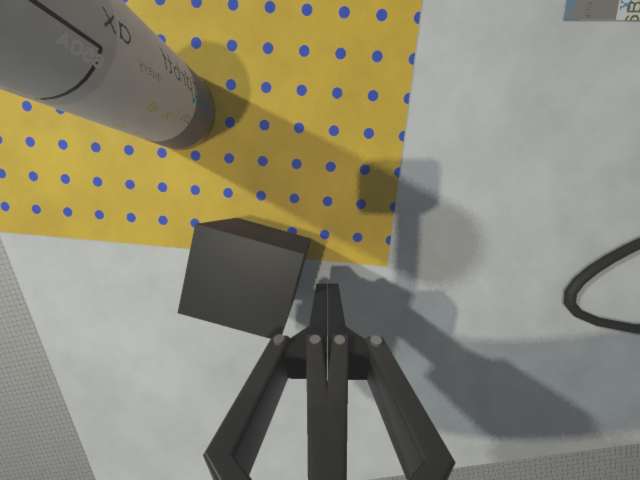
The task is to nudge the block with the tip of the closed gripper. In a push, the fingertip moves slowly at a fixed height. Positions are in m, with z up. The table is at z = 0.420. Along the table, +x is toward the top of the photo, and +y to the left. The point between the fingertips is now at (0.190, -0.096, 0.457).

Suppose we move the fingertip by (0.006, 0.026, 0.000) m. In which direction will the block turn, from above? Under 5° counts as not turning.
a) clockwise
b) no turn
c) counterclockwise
b

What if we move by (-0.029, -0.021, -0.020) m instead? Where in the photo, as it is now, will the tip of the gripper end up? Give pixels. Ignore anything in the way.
(357, 325)
